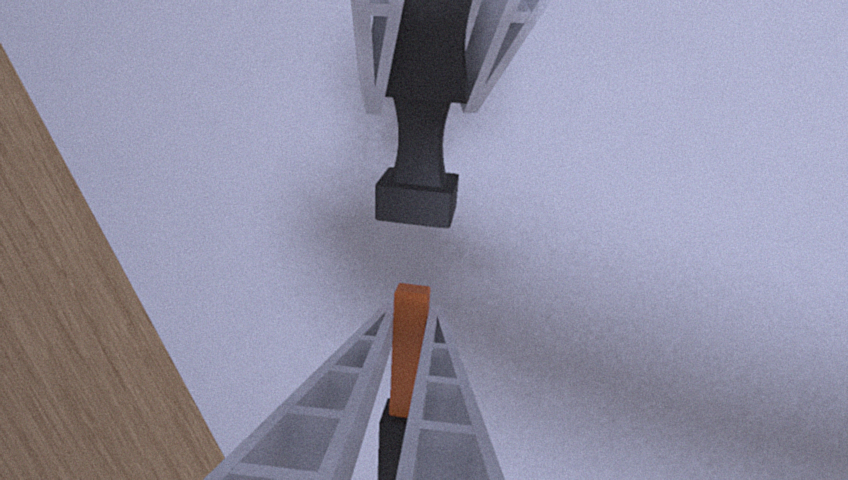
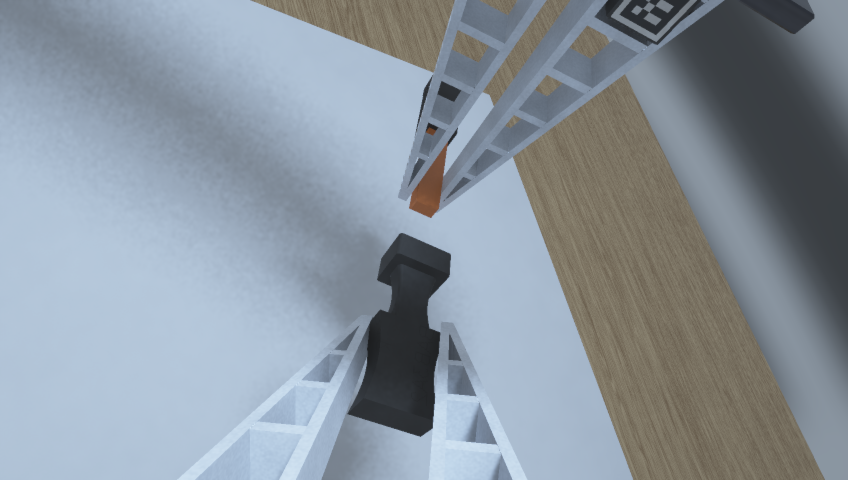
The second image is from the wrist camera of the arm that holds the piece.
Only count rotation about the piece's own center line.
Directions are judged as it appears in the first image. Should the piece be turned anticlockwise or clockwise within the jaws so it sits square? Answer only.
anticlockwise
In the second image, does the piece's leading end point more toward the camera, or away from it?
away
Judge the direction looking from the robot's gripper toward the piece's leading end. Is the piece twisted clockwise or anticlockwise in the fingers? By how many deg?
27° clockwise
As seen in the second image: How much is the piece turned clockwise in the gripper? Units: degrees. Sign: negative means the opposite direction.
27
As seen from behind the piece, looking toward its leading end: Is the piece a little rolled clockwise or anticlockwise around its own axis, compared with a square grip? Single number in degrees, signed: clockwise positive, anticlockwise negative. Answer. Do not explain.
27
